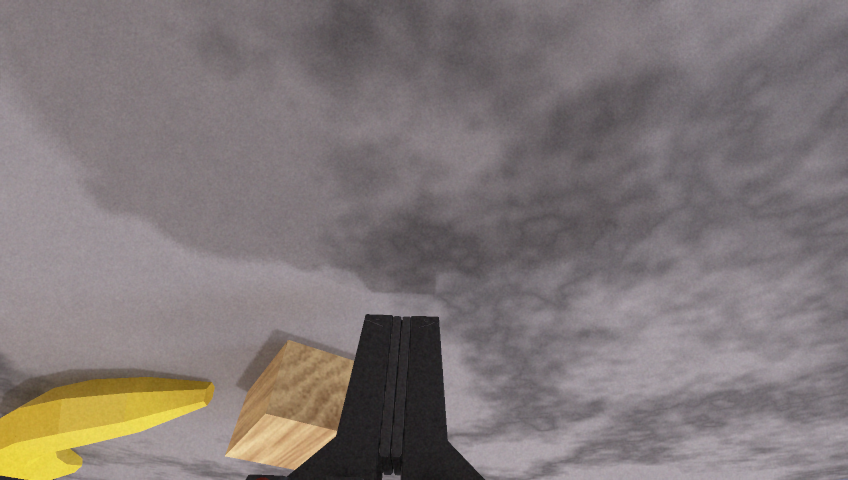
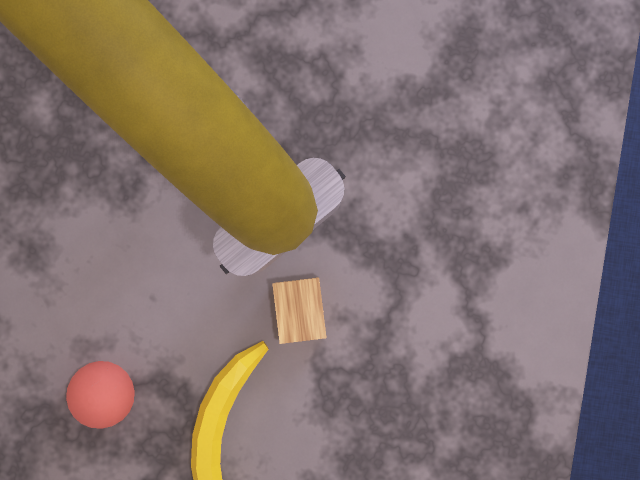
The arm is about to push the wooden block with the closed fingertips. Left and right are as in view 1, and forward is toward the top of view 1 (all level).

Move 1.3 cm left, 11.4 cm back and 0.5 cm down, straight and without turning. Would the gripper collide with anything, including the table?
Yes.

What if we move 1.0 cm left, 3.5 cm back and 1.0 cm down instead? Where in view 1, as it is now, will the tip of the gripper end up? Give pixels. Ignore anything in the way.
(379, 357)

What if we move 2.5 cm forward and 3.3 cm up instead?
(382, 425)

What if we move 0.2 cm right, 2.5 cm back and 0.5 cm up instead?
(410, 388)

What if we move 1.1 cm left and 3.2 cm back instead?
(371, 382)
